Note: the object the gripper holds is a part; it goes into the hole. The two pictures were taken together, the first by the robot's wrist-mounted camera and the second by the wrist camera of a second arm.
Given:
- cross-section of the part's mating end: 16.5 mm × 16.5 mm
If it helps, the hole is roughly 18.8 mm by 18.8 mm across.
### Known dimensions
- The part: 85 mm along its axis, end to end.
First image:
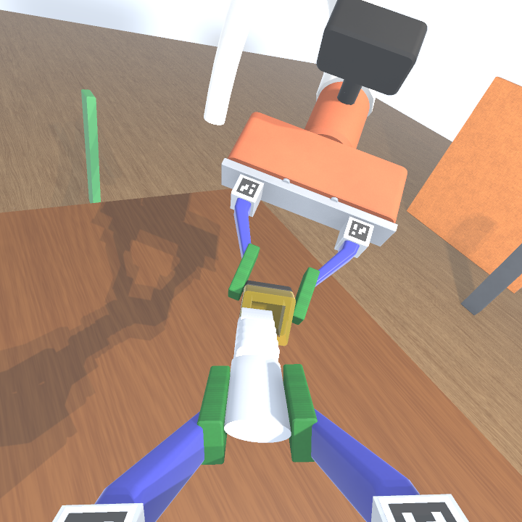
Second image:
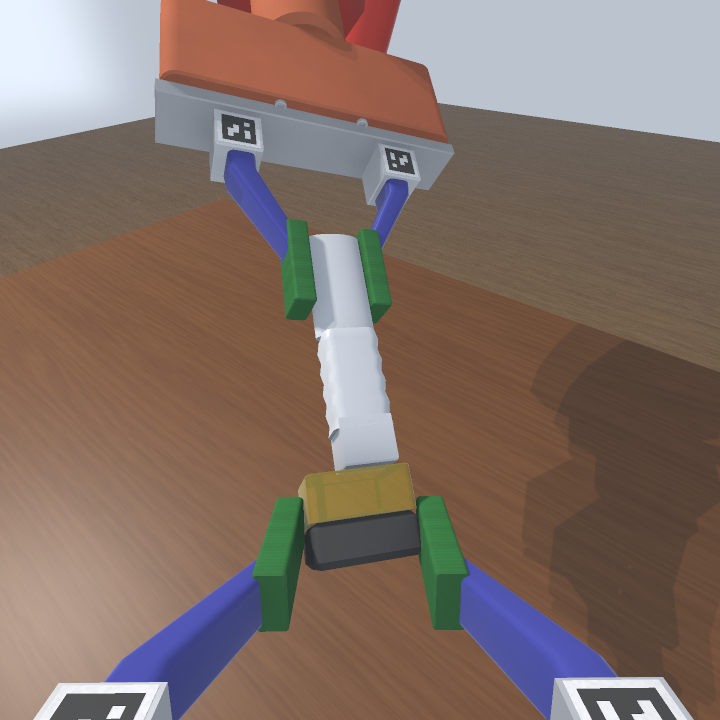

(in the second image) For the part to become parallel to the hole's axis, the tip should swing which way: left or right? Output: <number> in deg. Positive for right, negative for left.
0
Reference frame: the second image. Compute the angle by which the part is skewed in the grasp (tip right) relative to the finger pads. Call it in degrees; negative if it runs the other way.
0
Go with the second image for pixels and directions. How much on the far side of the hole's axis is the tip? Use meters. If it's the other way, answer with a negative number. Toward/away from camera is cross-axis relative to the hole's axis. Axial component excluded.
+0.0032
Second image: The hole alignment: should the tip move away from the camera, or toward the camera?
Toward
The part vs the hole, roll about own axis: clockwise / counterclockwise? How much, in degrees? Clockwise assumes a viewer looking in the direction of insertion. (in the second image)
Counterclockwise, 2°
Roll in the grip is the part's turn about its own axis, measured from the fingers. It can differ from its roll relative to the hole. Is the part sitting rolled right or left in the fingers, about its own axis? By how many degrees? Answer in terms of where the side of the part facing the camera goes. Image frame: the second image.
Left, 9°
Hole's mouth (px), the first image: [266, 319]
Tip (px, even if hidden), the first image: [255, 322]
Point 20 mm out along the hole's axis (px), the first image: [267, 334]
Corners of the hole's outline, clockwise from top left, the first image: [252, 300], [285, 305], [279, 337], [246, 332]
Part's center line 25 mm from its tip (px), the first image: [255, 342]
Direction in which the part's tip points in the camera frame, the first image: [-0.03, -0.21, 0.98]
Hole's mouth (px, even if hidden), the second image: [349, 476]
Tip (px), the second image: [366, 467]
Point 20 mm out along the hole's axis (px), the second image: [341, 412]
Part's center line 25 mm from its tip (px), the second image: [354, 391]
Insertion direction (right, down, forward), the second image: [0.15, 0.92, -0.37]
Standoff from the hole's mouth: 0.0023 m
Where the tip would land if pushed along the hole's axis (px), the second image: [367, 475]
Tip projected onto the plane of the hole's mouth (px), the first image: [254, 321]
